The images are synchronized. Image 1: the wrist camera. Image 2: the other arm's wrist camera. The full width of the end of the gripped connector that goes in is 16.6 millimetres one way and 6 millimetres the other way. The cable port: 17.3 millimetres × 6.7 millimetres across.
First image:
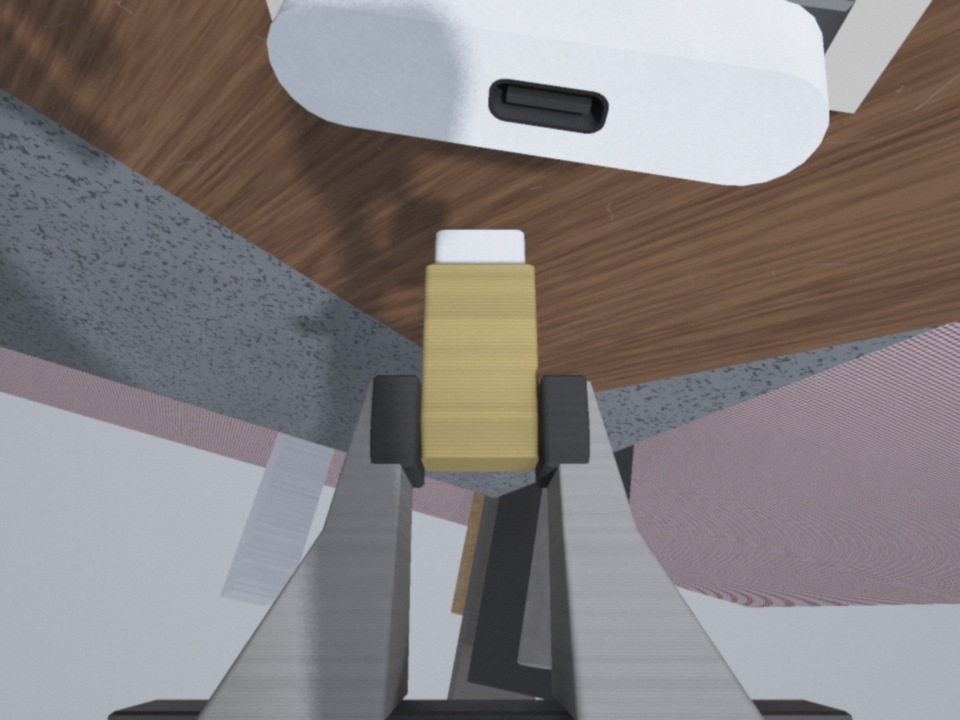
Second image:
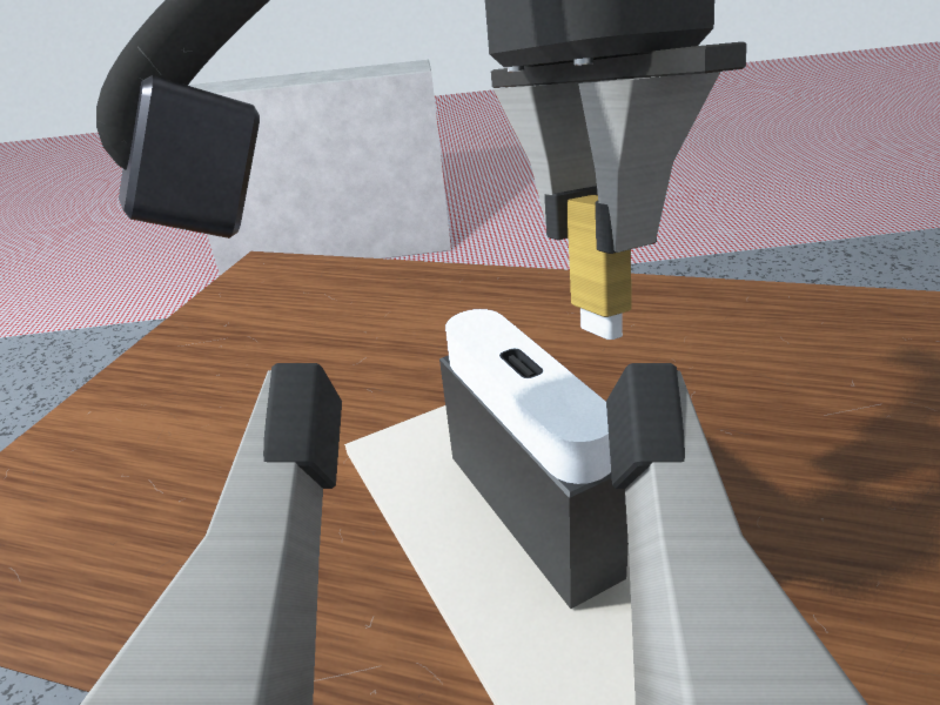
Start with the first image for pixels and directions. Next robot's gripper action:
Swing the gripped connector's back end 11 degrees to the left and 4 degrees toward the viewer, pivoting on its leading end. Shift the gripped connector 0.65 cm to the right and 2.69 cm toward the viewer. Then slide it straight in.
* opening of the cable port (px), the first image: x=547, y=106
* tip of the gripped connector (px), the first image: x=479, y=238
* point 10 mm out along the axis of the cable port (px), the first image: x=538, y=153
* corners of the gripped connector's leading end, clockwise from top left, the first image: x=435, y=229, x=524, y=229, x=522, y=246, x=437, y=246
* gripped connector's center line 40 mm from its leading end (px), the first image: x=479, y=443
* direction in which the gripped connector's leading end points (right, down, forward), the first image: [0.00, -0.93, 0.37]
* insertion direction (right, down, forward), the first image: [0.18, -0.87, 0.45]
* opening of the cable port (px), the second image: x=520, y=362
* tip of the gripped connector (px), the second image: x=601, y=332
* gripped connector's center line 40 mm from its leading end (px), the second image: x=597, y=211
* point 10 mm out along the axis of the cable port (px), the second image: x=519, y=337
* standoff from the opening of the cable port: 0.71 cm
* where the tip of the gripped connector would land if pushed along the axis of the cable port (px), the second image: x=601, y=349
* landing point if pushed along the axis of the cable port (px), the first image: x=486, y=209
